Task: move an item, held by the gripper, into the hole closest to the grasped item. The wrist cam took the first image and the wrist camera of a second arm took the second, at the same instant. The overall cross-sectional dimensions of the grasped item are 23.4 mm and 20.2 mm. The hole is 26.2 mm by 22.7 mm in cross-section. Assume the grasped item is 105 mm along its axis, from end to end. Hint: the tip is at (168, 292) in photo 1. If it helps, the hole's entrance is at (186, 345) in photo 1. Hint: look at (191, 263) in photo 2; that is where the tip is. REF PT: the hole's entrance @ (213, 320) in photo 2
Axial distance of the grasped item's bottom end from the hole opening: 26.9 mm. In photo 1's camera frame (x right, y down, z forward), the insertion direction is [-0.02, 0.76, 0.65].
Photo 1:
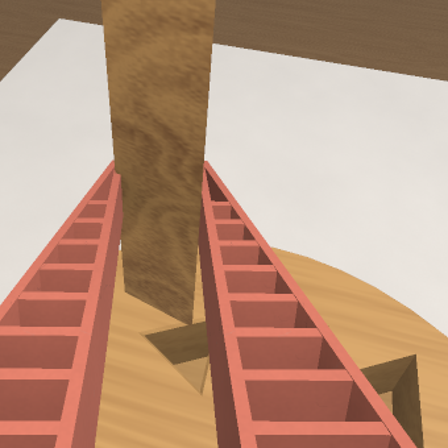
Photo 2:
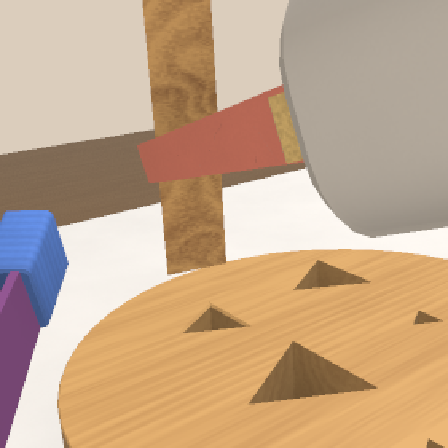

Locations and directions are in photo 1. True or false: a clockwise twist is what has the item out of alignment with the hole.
False

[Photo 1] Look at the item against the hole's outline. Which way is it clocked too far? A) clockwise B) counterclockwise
B

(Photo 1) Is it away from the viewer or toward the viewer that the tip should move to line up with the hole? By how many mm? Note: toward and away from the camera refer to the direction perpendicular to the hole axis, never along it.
toward, 2.6 mm

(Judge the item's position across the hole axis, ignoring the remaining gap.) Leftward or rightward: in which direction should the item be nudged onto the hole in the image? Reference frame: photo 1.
Rightward

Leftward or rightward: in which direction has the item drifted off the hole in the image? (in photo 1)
Leftward
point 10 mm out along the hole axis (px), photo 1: (188, 330)
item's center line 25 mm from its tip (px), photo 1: (169, 241)
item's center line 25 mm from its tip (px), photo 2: (187, 201)
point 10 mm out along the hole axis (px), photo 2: (211, 298)
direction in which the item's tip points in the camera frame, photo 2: [0.02, 0.93, 0.36]
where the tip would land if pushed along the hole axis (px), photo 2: (196, 325)
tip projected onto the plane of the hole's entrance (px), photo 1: (167, 336)

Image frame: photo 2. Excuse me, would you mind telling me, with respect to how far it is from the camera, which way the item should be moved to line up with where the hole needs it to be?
Farther from the camera

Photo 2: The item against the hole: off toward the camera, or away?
toward the camera
